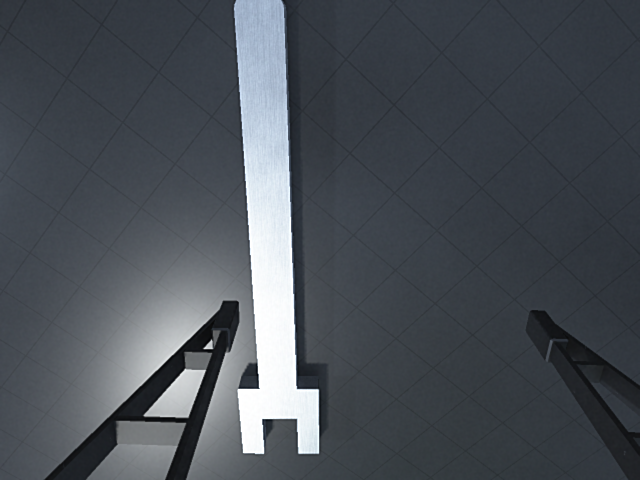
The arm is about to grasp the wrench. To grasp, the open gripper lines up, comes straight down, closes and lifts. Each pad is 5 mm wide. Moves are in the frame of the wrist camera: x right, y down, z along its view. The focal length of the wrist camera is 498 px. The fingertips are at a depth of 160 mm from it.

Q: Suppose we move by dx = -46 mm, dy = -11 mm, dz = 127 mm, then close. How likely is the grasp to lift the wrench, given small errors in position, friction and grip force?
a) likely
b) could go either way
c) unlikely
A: a
